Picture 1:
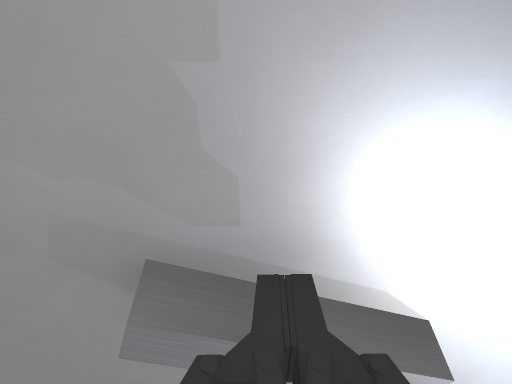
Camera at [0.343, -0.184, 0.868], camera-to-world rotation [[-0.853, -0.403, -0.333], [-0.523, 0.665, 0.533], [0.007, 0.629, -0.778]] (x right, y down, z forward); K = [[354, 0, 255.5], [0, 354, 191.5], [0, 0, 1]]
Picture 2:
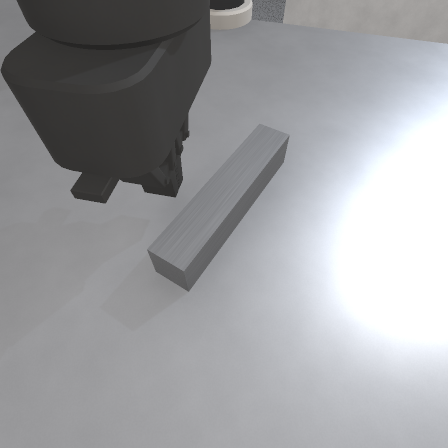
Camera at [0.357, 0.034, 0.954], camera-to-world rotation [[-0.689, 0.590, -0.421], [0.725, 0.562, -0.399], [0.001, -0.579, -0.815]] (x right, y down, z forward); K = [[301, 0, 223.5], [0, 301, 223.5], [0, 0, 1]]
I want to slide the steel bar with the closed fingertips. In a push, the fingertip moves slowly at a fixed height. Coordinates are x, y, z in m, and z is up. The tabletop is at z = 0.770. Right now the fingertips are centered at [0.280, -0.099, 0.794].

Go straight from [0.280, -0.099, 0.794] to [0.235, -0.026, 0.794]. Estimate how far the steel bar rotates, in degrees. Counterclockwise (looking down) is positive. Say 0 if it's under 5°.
42
